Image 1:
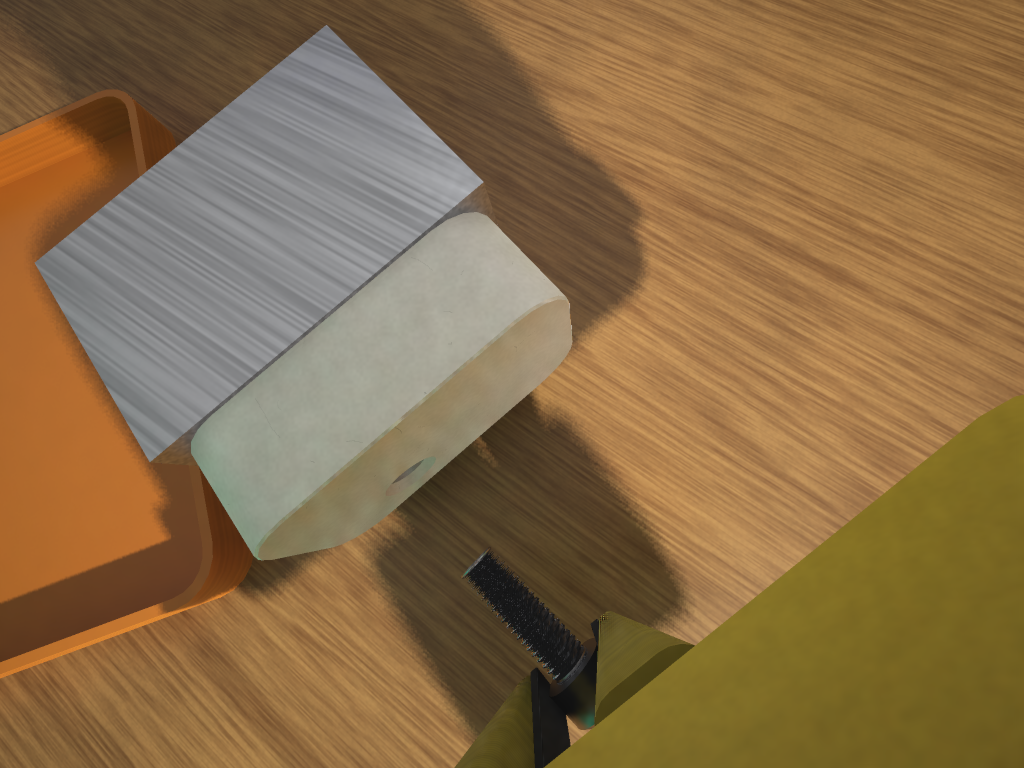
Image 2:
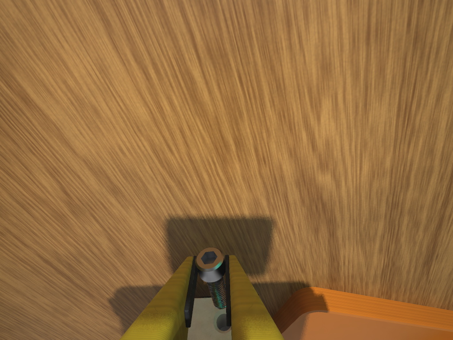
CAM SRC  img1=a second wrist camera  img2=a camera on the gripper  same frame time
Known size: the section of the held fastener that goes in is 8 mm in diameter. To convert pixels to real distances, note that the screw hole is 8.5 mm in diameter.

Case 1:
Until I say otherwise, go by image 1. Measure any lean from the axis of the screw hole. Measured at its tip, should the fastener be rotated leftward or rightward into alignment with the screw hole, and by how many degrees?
Rightward, 6°
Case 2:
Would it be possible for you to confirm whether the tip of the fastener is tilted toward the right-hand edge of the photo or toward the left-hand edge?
It is tilted toward the left-hand edge.
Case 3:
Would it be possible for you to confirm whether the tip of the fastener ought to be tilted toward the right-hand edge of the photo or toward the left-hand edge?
It ought to be tilted toward the right-hand edge.
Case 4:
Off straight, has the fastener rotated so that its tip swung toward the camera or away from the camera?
Toward the camera
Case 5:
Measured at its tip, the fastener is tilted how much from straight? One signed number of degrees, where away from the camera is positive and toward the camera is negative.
-3°
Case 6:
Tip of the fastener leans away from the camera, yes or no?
No
